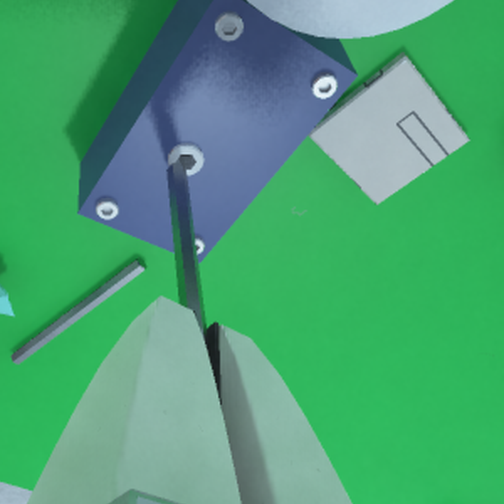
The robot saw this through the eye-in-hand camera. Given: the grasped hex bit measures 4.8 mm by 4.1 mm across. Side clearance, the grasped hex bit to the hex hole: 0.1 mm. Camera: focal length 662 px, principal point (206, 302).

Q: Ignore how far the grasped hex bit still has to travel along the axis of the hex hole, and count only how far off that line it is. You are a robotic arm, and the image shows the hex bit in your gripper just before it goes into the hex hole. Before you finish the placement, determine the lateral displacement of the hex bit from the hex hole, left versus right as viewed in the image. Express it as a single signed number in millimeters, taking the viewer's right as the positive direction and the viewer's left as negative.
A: -3 mm

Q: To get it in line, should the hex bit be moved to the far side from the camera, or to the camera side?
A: To the camera side, 1 mm.

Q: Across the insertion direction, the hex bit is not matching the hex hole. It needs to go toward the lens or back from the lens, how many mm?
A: Toward the lens, 1 mm.

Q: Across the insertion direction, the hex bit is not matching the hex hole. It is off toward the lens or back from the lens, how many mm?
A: Back from the lens, 1 mm.
